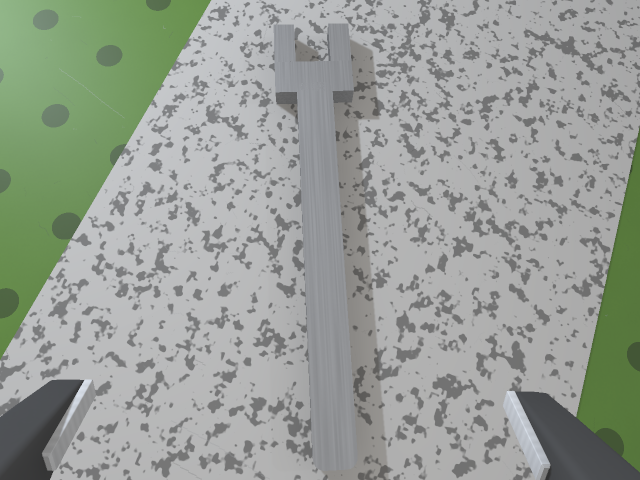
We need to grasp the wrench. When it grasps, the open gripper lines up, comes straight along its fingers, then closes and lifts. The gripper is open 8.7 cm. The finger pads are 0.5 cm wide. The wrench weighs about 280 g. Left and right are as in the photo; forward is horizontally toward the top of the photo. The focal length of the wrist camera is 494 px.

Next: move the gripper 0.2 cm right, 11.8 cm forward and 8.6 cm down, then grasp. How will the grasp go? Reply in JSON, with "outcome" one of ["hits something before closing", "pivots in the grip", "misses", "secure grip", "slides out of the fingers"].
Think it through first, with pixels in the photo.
Open fingertips: (212, 116) and (404, 124)
Their height above the table: 0.9 cm
Way in: clear.
The fingers overlap it by 0.3 cm from their tips.
Width at the pads: 1.6 cm
Once gripped, the pads press on it about 10° from head-on.
Weight: about 280 g
Center of mass: (320, 199)
The pads can hold that.
Answer: {"outcome": "secure grip"}

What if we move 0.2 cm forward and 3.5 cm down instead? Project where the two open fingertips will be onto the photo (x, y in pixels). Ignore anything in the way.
(145, 383) and (455, 391)

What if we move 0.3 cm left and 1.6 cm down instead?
(111, 387) and (468, 397)
